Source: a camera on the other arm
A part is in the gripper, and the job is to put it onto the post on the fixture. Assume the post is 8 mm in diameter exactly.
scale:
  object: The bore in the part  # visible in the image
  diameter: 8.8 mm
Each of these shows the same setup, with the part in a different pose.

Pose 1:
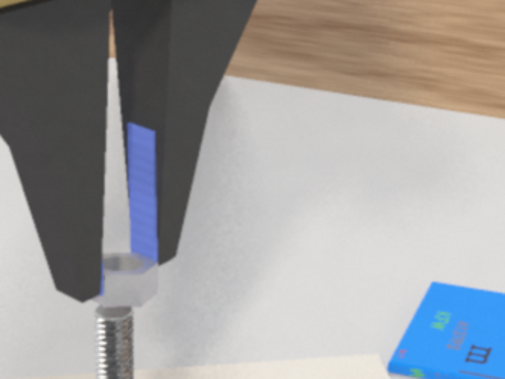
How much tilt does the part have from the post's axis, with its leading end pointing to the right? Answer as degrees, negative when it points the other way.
-2
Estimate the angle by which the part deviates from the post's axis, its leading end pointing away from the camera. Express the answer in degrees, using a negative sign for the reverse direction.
-5

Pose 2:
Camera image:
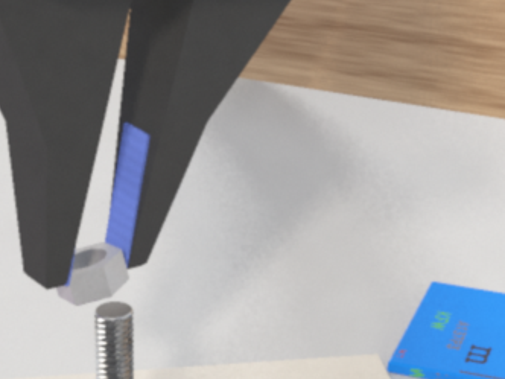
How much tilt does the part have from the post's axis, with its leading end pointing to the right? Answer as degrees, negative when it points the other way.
14

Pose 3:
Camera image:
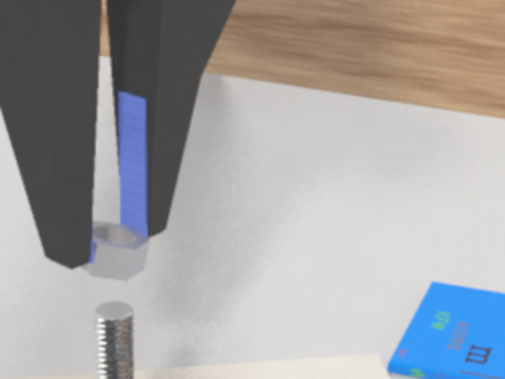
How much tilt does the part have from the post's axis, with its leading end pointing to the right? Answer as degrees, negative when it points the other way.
-12
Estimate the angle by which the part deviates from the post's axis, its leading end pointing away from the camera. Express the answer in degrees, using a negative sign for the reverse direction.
-2

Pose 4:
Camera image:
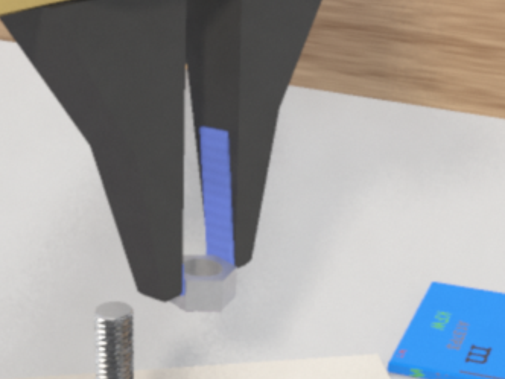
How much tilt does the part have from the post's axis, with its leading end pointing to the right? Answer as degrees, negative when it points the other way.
-3
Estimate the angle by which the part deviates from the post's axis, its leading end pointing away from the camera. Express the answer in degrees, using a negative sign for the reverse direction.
-1

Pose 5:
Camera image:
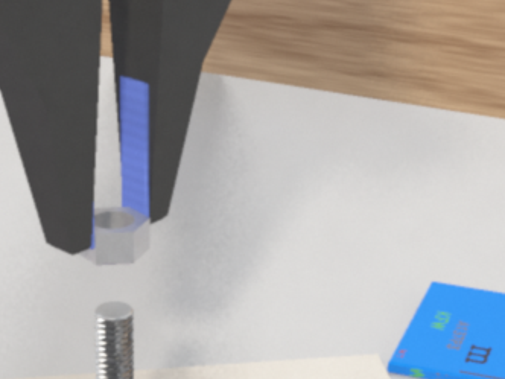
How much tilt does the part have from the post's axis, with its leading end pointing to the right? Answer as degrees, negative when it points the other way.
0
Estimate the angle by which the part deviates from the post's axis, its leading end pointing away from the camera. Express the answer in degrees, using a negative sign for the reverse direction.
0

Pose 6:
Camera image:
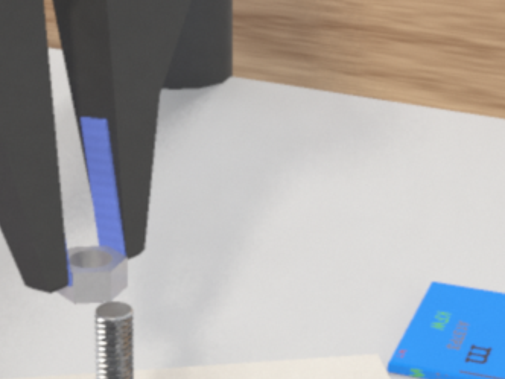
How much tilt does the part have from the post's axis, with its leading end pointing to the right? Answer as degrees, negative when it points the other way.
0
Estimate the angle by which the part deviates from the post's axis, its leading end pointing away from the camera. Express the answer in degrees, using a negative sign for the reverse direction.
-1

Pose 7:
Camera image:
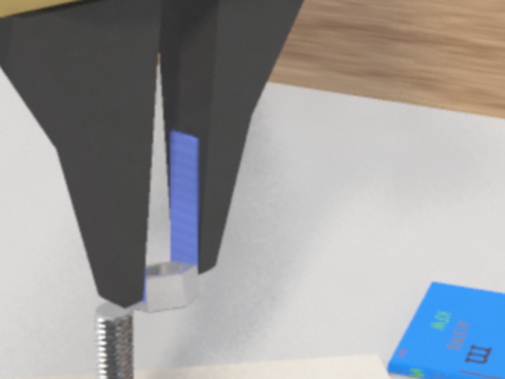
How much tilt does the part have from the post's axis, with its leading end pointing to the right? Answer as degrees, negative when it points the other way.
7
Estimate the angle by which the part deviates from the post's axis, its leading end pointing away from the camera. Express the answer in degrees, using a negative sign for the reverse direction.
-12

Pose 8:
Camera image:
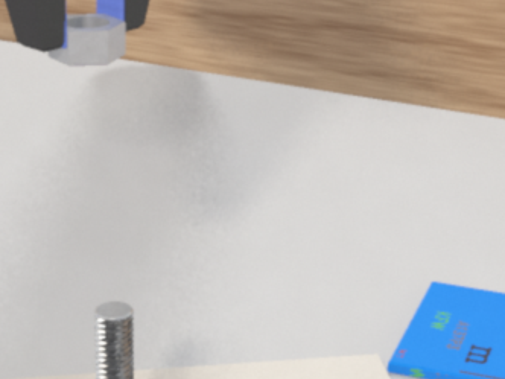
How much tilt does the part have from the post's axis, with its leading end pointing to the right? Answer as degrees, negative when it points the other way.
0
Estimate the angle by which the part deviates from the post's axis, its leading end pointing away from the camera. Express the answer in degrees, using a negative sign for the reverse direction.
0
